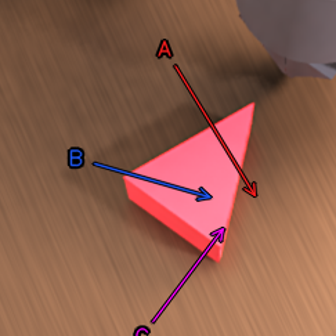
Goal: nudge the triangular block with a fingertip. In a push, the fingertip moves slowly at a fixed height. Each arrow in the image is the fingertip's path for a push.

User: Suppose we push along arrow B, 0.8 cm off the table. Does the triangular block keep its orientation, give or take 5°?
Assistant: No
